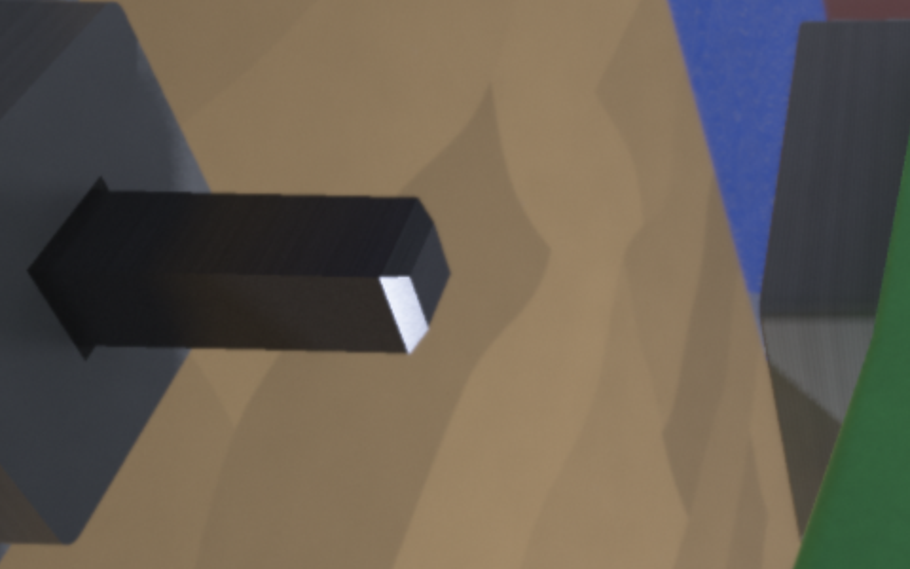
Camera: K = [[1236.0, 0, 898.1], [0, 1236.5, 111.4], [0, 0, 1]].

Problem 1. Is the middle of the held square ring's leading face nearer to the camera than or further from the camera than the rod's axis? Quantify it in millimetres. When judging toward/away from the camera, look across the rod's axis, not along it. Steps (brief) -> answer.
Leading end at (801, 285), rod at (431, 275)
Gap along the axis ≈ 39.2 mm
Pushed straight on, it lands at (442, 277)
Its miss has a component of 11.8 px further from the camera
Scale that way ≈ 3.59 px/mm
Offset = 11.8 / 3.59 = 3.3 mm
So: further, 3.3 mm
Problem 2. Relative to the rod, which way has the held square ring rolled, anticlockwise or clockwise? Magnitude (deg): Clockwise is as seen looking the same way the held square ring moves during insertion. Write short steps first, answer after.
Across its leading end, its midline runs from (782, 453) to (816, 152)
Matched to the rod, that would run from (782, 449) to (817, 156)
So it's rolled about 2° anticlockwise
So: anticlockwise, 2°
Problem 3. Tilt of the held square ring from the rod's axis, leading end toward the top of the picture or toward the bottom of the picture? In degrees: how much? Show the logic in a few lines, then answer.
Leading end at (801, 285)
10 mm back along its center line: (893, 284)
If it were straight, that would be at (893, 287)
The difference has a component of 2.7 px toward the top of the picture
At about 9.34 px/mm, that's 2.7 / 9.34 = 0.3 mm
Its back end leans asin(0.3 / 10) = 2° that way, so its leading end points toward the bottom of the picture
So: down, 2°
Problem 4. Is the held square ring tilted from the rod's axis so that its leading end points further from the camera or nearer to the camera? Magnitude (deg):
further, 2°
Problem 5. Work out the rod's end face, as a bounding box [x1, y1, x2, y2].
[409, 222, 451, 328]
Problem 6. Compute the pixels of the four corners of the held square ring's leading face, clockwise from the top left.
(800, 13), (830, 269), (803, 565), (757, 310)
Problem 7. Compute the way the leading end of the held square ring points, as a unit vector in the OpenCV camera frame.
[-1.00, 0.01, 0.05]
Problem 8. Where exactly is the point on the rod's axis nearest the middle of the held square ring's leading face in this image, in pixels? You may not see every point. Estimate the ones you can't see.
(798, 283)
